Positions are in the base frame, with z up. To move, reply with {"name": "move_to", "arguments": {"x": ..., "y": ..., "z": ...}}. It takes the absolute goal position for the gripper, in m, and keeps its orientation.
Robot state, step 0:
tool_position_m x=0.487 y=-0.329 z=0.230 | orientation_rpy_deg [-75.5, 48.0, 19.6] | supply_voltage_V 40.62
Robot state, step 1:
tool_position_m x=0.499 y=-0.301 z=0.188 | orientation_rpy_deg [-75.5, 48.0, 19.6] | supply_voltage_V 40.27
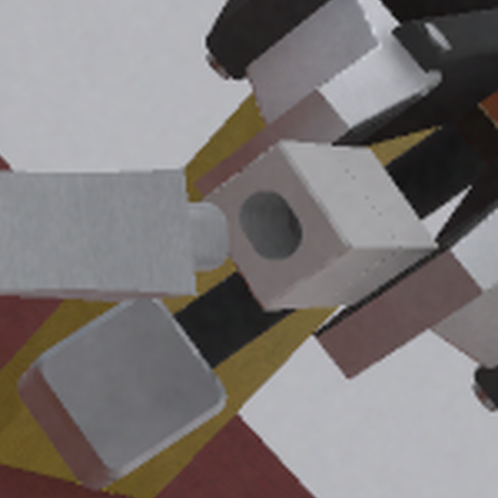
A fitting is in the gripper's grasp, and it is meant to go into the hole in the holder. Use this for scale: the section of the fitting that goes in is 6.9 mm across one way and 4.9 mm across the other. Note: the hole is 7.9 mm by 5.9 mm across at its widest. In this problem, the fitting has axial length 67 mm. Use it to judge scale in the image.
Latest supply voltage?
40.27 V

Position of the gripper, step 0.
x=0.487 y=-0.329 z=0.230

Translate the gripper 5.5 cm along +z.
{"name": "move_to", "arguments": {"x": 0.499, "y": -0.301, "z": 0.243}}
